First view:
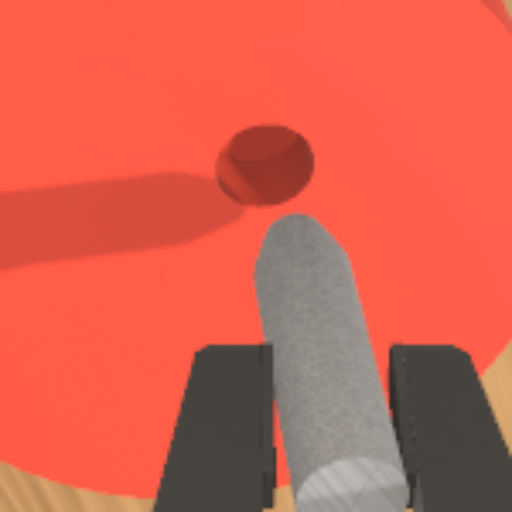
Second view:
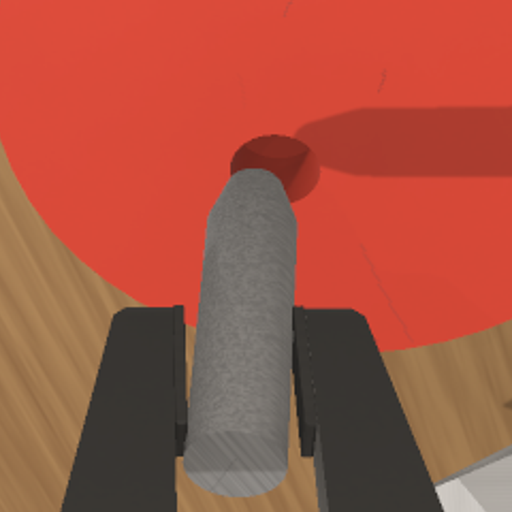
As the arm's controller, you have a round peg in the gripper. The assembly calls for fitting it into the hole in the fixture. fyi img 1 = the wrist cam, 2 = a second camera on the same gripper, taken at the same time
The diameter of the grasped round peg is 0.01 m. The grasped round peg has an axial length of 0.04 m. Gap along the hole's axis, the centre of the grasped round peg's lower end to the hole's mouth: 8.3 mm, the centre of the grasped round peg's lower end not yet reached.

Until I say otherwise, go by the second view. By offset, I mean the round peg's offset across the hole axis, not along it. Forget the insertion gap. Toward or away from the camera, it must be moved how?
Away from the camera

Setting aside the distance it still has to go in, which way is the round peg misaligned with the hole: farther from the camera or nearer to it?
Nearer

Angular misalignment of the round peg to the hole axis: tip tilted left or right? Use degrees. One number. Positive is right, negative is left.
0

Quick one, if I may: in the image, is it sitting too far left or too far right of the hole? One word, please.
left

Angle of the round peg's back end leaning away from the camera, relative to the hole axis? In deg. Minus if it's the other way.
2
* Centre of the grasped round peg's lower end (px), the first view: [294, 239]
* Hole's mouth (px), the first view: [265, 166]
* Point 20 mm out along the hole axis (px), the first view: [288, 280]
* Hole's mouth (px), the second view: [275, 170]
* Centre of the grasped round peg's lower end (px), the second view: [254, 189]
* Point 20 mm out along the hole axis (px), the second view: [268, 285]
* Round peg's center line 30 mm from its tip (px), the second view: [240, 388]
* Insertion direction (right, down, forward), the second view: [0.10, -0.68, 0.73]
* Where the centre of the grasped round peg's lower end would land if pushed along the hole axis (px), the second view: [258, 144]
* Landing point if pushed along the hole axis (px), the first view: [284, 194]
